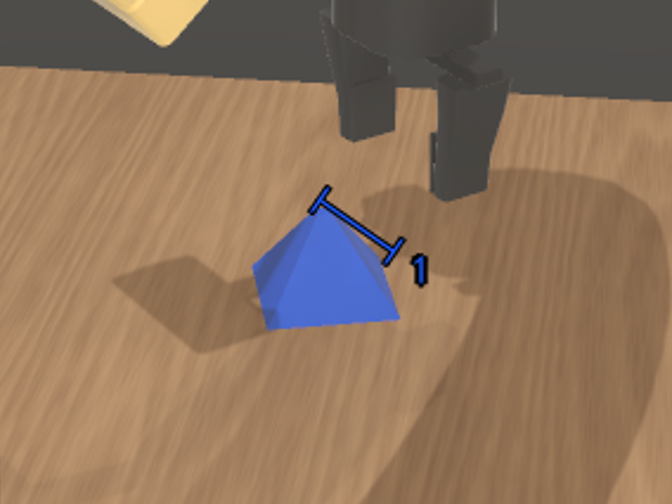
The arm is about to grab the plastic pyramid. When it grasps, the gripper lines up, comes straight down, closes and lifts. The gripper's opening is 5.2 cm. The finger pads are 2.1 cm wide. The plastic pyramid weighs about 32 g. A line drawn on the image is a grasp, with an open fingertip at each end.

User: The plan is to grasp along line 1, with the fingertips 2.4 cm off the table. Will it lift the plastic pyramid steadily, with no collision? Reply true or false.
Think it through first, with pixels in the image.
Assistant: Open fingertips: (319, 200) and (393, 251)
Way in: clear.
The fingers overlap it by 0.9 cm from their tips.
They meet a corner or a slope.
That's too steep for friction to hold.
Answer: false
